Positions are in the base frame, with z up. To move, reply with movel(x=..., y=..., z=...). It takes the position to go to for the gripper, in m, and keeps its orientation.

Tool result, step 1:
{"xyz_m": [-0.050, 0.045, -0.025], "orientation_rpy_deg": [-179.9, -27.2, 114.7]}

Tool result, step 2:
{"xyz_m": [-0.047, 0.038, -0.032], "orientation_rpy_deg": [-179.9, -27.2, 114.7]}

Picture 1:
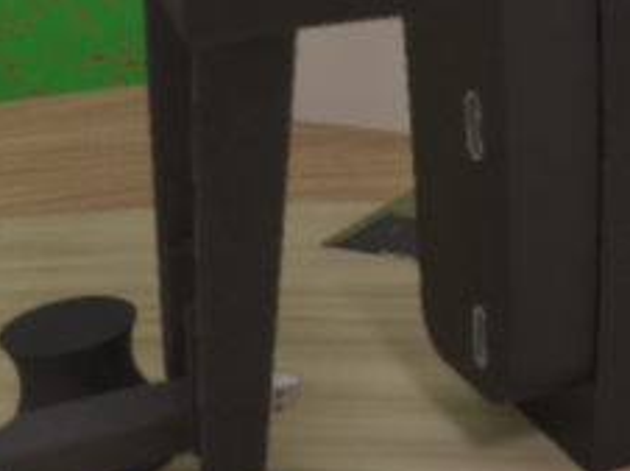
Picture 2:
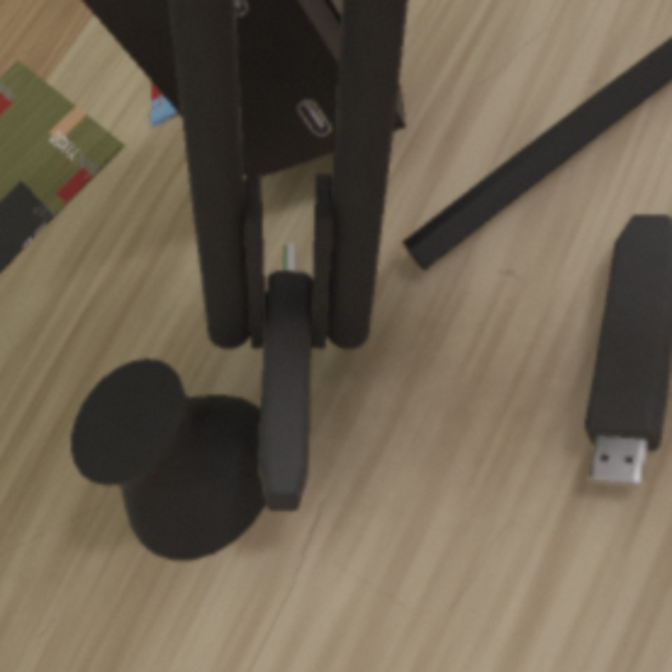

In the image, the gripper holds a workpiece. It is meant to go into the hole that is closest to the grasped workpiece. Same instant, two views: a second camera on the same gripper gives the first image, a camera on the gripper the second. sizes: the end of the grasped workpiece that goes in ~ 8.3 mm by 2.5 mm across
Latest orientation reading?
[-179.9, -27.2, 114.7]
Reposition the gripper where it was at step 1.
movel(x=-0.050, y=0.045, z=-0.025)
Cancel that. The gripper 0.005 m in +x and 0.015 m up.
movel(x=-0.042, y=0.038, z=-0.017)
